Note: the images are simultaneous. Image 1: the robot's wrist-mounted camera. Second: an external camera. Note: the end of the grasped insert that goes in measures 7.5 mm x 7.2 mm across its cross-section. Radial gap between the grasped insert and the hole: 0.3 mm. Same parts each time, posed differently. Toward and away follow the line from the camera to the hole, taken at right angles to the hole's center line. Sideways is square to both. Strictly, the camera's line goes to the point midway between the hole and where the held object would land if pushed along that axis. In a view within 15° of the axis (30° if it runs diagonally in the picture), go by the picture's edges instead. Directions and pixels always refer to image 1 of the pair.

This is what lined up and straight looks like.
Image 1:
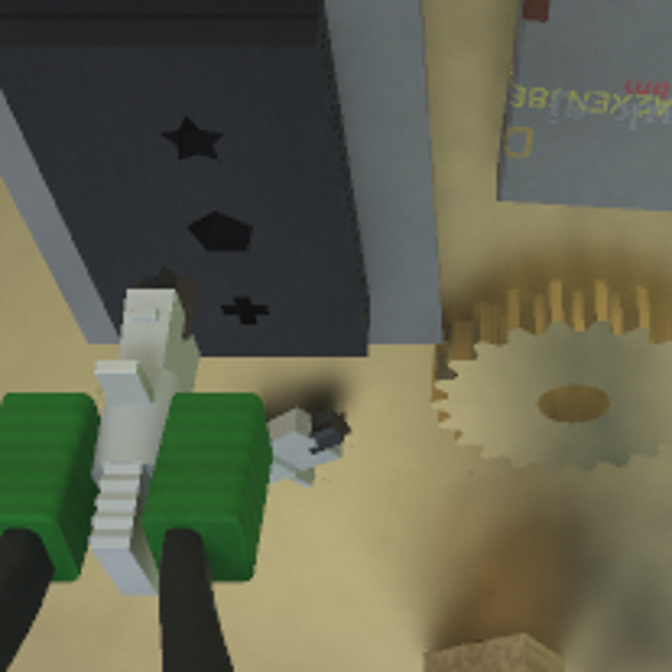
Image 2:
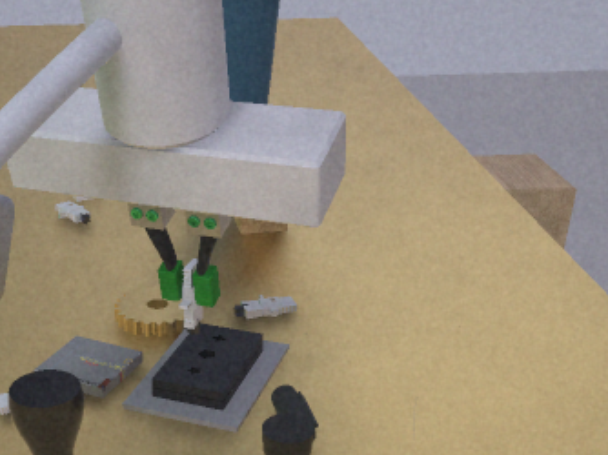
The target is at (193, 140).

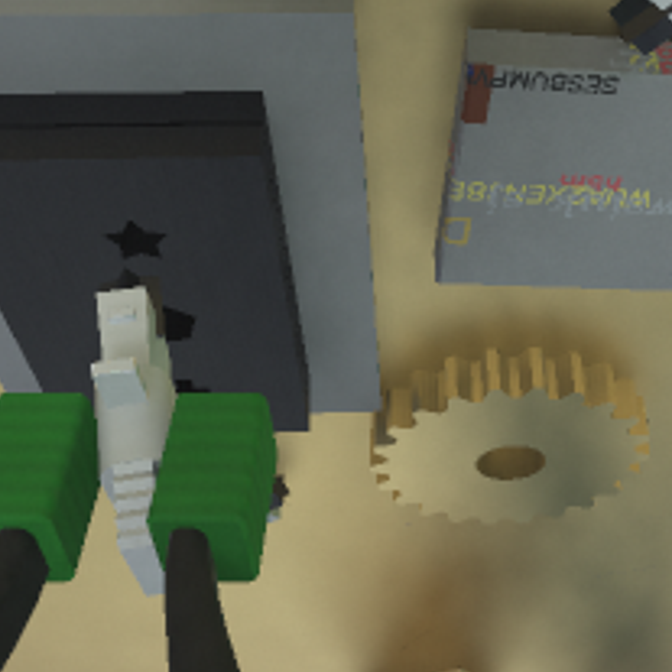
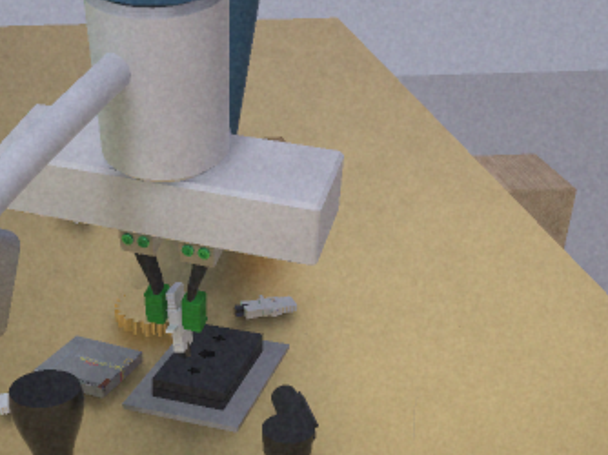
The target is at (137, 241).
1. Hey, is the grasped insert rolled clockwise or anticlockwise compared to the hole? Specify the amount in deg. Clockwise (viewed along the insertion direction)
Anticlockwise, 1°
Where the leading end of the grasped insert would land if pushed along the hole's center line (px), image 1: (139, 203)

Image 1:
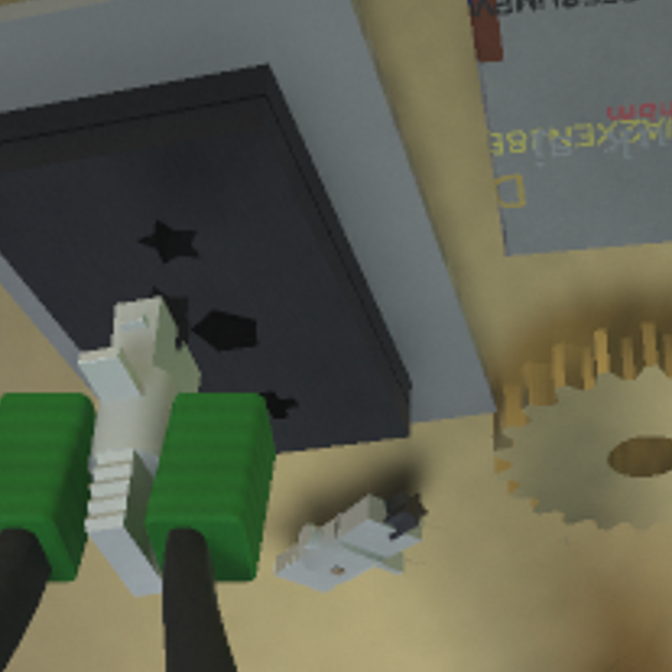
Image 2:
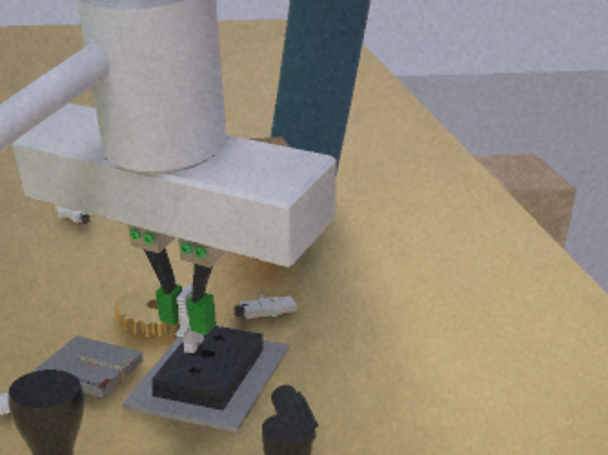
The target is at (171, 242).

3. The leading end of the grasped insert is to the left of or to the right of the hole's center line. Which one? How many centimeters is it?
Right, 0.04 cm

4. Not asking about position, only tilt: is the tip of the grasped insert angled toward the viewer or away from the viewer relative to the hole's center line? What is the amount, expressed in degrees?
Away, 8°

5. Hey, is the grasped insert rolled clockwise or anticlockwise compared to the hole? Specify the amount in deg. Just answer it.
Clockwise, 3°
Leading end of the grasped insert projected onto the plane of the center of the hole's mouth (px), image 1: (173, 250)

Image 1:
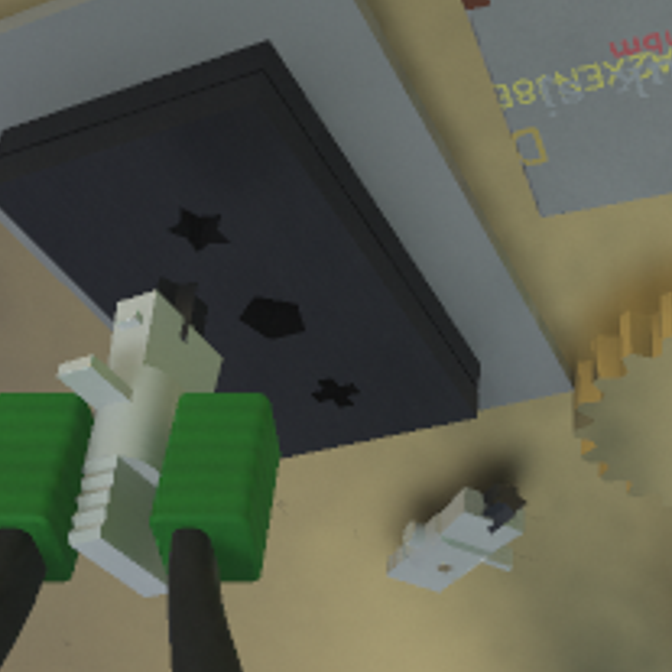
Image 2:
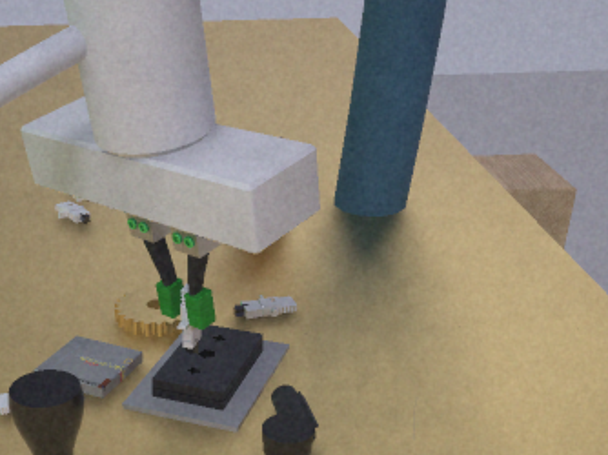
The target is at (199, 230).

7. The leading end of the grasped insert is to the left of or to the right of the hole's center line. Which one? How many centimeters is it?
Left, 0.07 cm

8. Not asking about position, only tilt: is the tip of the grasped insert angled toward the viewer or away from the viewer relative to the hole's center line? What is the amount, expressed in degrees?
Away, 1°

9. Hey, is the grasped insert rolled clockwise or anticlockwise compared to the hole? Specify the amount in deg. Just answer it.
Anticlockwise, 2°
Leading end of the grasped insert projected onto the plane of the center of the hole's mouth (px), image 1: (195, 222)

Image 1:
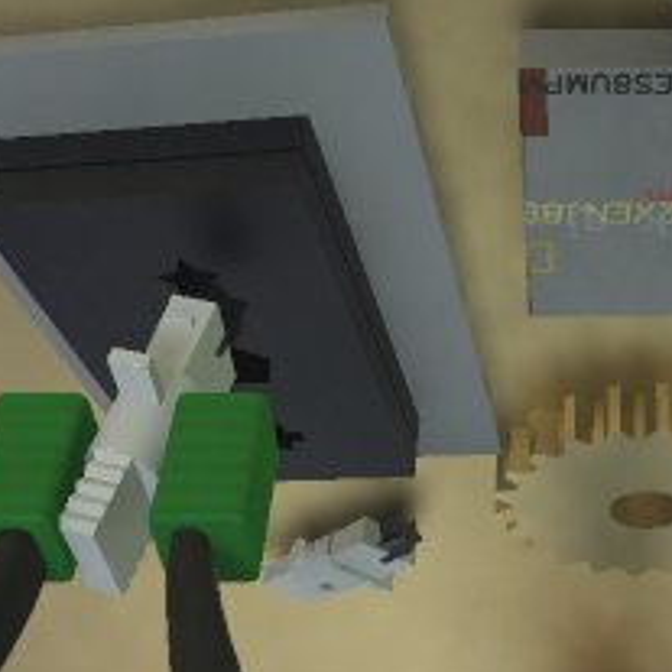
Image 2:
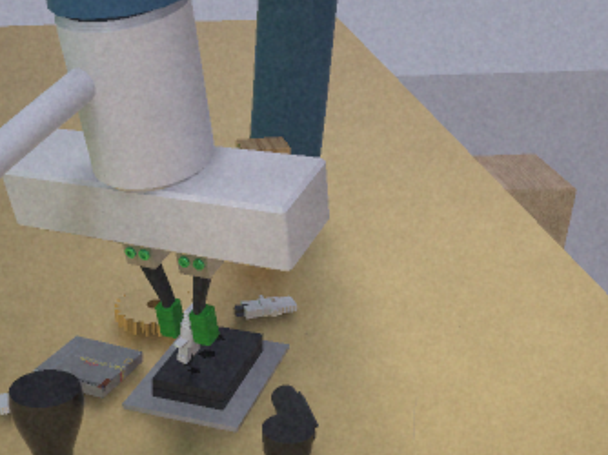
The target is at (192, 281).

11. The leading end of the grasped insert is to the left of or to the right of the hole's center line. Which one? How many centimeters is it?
Right, 0.42 cm

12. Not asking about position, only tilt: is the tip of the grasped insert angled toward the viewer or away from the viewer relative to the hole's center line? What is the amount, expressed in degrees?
Away, 2°

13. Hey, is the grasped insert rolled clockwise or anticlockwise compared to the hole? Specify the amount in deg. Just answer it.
Clockwise, 8°
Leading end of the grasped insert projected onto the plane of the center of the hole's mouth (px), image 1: (226, 281)

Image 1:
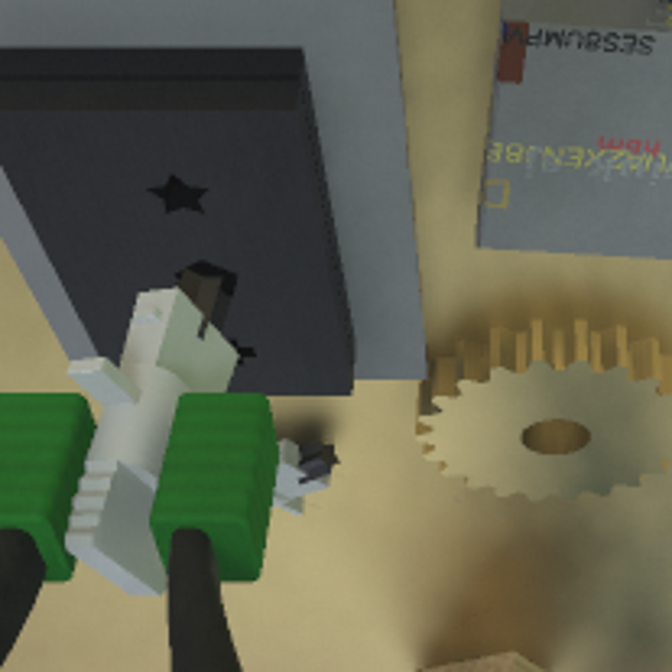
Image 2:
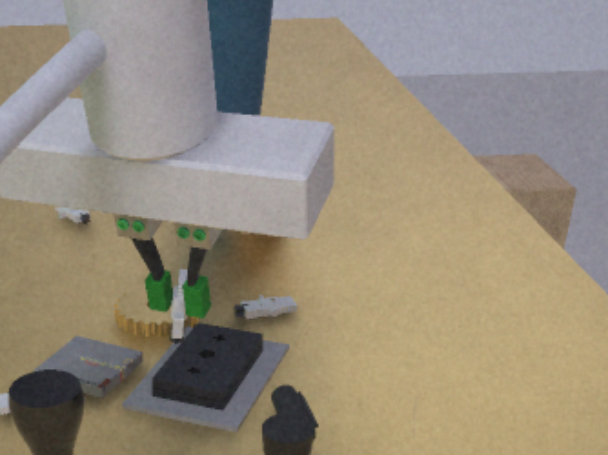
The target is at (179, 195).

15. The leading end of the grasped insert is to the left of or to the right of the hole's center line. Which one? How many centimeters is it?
Right, 0.46 cm

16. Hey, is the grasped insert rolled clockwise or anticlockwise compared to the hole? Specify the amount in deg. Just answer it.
Anticlockwise, 21°
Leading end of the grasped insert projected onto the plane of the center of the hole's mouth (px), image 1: (220, 159)
